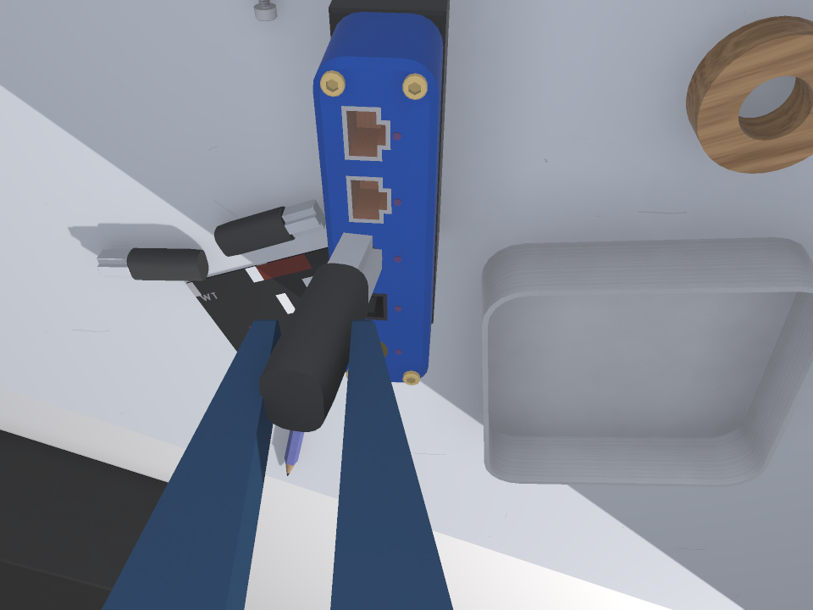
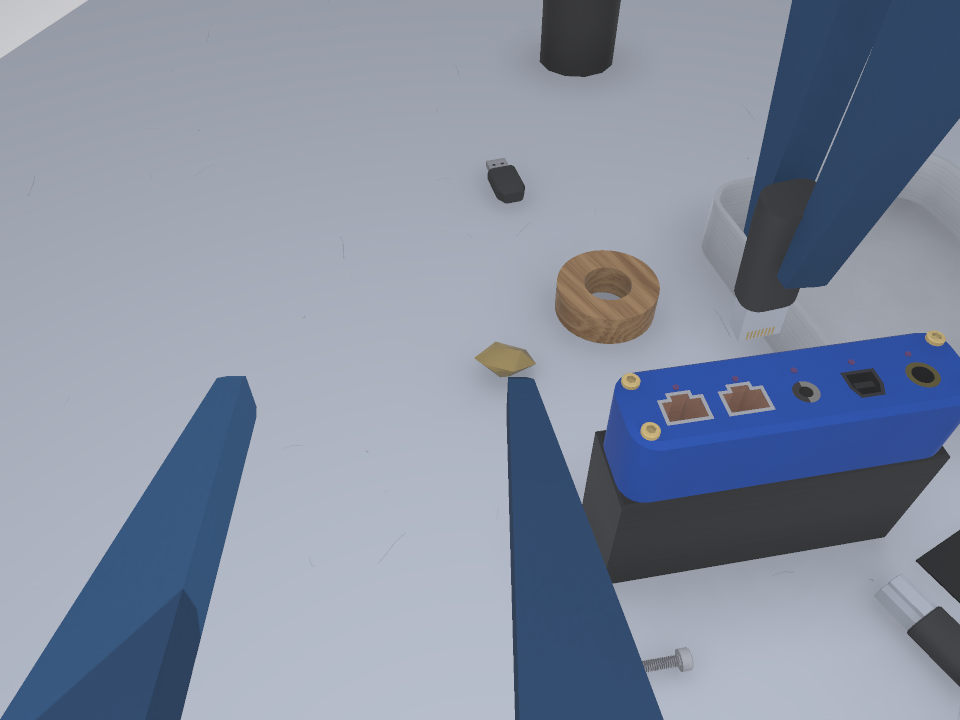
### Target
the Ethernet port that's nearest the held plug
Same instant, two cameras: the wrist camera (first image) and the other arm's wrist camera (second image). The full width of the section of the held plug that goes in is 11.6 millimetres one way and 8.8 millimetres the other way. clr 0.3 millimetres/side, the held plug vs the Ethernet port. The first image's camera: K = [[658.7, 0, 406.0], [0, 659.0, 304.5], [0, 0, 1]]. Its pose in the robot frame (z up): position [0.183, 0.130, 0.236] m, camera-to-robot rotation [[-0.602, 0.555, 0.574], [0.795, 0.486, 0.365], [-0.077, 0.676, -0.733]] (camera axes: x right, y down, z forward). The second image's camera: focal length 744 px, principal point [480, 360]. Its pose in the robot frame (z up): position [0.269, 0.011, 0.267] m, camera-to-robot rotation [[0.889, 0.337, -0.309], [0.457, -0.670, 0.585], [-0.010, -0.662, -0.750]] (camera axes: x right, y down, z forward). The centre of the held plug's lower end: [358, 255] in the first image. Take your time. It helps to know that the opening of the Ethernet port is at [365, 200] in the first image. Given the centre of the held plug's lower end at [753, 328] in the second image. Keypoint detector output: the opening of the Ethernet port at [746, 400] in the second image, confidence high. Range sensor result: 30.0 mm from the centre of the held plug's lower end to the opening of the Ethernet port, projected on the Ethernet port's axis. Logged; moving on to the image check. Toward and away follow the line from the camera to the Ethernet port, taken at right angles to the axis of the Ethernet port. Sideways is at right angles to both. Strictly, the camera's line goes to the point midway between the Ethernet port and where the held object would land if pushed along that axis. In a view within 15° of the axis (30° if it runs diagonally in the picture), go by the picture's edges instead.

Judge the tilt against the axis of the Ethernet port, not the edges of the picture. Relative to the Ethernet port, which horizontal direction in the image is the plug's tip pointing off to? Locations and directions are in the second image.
Right
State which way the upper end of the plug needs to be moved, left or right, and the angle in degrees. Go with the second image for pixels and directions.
Right, 2 degrees
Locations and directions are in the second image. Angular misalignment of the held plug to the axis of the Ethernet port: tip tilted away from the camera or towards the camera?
away
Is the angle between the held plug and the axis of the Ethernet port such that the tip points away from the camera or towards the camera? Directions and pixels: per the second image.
away
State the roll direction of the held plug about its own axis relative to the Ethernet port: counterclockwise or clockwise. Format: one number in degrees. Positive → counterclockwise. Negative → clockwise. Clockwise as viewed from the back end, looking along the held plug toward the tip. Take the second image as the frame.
0
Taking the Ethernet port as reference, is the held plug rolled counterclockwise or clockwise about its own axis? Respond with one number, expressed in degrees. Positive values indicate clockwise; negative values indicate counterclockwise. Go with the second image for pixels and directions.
0
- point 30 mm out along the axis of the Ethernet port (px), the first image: [349, 272]
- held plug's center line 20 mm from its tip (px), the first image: [335, 305]
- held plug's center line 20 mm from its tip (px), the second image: [768, 281]
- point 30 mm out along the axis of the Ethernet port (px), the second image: [774, 332]
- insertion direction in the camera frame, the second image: [0.01, 0.66, 0.75]
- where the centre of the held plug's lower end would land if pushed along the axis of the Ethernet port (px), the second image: [727, 396]
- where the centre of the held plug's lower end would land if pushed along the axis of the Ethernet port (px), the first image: [373, 184]
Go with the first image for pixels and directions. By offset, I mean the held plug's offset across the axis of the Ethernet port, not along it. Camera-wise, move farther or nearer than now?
Farther
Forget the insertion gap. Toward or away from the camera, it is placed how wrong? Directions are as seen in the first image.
Too much toward the camera
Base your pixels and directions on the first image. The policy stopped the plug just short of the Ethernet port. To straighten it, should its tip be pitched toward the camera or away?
Its tip should be pitched toward the camera.
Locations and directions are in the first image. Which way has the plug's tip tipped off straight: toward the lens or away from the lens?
Away from the lens, by 6°.
